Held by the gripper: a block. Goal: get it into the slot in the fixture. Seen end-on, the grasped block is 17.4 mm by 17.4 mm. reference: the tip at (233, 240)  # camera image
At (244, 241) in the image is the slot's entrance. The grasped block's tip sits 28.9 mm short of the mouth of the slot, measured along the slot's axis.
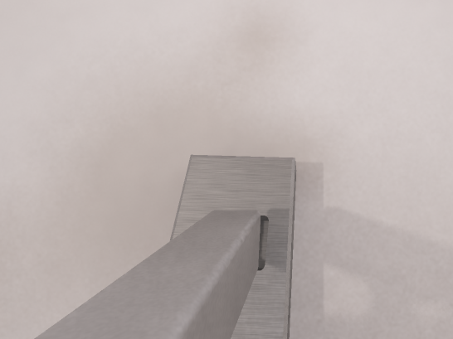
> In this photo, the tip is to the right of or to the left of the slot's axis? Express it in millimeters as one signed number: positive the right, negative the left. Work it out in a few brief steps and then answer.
Tip at (233, 240), slot at (244, 241)
Gap along the axis ≈ 28.9 mm
Pushed straight in, it lands at (246, 243)
Its miss has a component of 1.9 px to the right
Scale that way ≈ 2.47 px/mm
Offset = 1.9 / 2.47 = 0.8 mm
Answer: 0.8

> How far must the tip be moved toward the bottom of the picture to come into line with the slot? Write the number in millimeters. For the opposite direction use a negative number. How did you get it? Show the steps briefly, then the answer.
Tip at (233, 240), slot at (244, 241)
Gap along the axis ≈ 28.9 mm
Pushed straight in, it lands at (246, 243)
Its miss has a component of 1.8 px toward the bottom of the picture
Scale that way ≈ 3.06 px/mm
Offset = 1.8 / 3.06 = 0.6 mm
Answer: -0.6

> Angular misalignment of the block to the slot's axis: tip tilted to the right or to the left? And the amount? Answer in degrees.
0 deg

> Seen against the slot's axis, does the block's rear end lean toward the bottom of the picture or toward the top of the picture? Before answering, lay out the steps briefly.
Tip at (233, 240)
50 mm back along its center line: (170, 323)
If it were straight, that would be at (187, 231)
The difference has a component of 94.0 px toward the bottom of the picture
At about 6.99 px/mm, that's 94.0 / 6.99 = 13.4 mm
Its rear end leans asin(13.4 / 50) = 16° that way, so its tip points toward the top of the picture
Answer: down
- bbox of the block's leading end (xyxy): [203, 210, 261, 273]
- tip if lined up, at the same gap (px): (231, 238)
